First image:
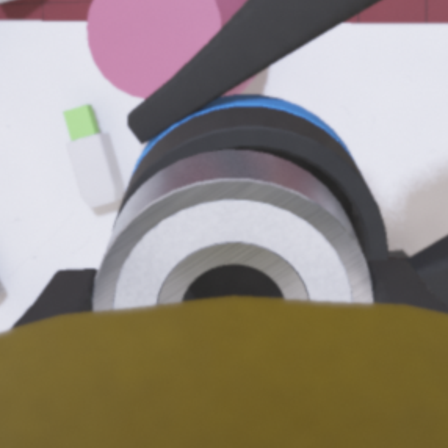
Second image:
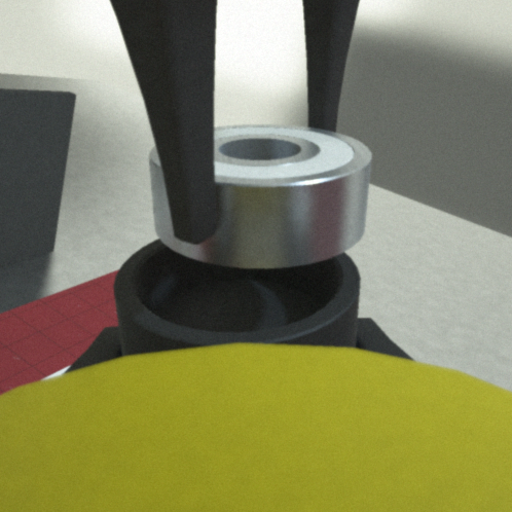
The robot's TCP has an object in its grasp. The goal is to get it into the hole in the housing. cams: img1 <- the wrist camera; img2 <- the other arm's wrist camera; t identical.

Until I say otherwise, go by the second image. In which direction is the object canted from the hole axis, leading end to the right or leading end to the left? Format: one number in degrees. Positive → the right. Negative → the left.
-1

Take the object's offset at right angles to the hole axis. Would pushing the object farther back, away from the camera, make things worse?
Yes

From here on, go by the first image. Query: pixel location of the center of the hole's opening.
(249, 261)

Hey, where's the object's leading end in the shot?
(233, 271)

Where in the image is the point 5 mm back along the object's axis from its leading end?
(233, 284)

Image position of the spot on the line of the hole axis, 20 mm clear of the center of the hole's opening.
(253, 314)

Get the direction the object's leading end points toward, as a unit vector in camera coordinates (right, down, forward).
[-0.02, -0.23, 0.97]

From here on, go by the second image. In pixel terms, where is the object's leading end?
(259, 218)

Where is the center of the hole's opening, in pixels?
(237, 269)

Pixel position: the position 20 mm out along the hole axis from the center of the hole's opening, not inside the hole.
(234, 183)

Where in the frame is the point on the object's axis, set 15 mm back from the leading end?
(259, 149)

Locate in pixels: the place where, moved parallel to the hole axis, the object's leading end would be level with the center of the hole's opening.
(260, 268)

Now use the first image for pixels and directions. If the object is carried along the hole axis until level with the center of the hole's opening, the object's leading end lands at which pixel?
(232, 242)

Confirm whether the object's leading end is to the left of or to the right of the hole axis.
Left

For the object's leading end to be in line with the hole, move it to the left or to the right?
Right
